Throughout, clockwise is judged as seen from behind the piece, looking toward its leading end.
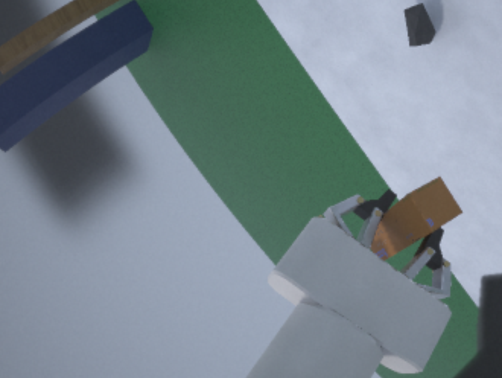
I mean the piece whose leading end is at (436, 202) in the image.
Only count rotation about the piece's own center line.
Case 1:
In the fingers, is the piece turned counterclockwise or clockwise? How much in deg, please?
25° counterclockwise

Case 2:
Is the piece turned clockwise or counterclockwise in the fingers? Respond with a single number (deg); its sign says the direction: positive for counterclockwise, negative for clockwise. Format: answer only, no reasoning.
25

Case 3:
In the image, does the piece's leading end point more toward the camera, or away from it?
toward
